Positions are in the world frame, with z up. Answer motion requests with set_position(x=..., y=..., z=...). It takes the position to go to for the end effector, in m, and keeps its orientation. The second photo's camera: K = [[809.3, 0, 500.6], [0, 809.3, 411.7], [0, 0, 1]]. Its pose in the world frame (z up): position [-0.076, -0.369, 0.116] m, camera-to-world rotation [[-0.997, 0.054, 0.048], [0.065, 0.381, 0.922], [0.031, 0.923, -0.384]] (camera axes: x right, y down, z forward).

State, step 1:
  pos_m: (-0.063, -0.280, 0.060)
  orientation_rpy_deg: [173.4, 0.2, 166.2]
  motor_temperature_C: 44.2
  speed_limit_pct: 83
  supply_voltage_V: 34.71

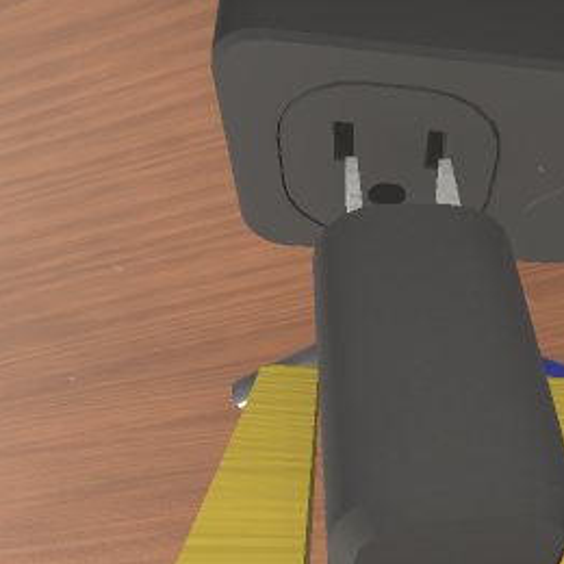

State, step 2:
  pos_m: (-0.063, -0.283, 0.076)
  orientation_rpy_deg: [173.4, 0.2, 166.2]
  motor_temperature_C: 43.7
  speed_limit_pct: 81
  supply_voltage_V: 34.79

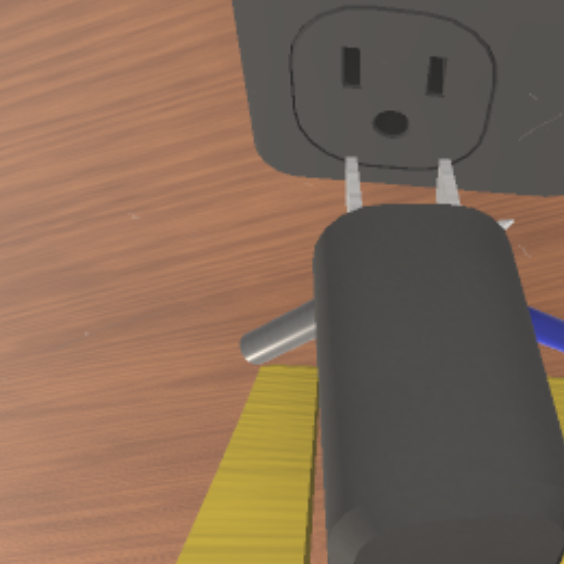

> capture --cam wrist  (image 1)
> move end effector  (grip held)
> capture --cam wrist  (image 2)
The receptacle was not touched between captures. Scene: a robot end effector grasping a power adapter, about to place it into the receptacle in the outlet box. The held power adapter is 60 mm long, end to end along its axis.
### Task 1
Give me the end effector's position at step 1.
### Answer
(-0.063, -0.280, 0.060)
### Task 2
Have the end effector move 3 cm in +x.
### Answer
set_position(x=-0.033, y=-0.283, z=0.076)
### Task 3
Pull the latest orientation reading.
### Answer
[173.4, 0.2, 166.2]
